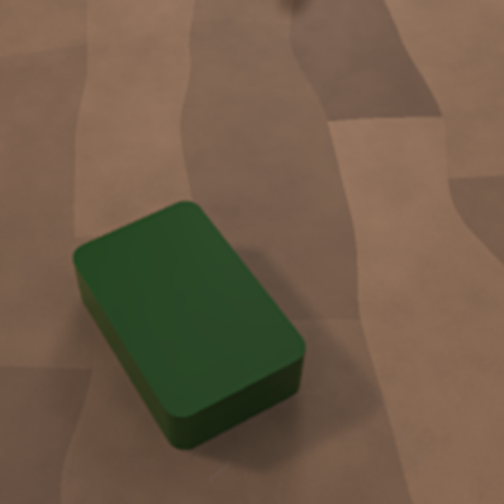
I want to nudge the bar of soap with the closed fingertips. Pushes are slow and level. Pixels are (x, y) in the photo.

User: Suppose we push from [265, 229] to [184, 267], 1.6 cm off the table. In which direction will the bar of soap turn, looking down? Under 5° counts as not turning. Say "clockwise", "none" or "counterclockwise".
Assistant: counterclockwise
